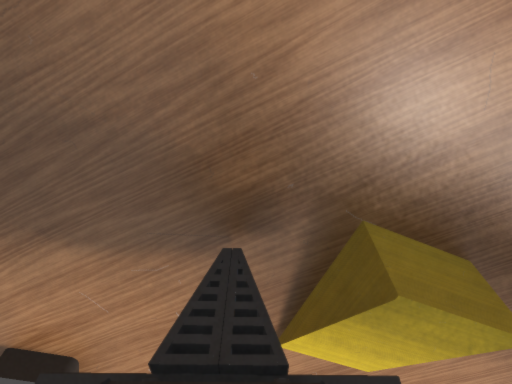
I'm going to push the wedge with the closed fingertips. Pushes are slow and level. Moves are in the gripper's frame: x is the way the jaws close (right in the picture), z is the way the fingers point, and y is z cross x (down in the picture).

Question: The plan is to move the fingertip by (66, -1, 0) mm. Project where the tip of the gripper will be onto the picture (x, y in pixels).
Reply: (387, 255)

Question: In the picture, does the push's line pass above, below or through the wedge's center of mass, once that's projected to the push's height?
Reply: Above it

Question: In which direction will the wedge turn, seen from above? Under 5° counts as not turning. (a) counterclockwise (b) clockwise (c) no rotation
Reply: b
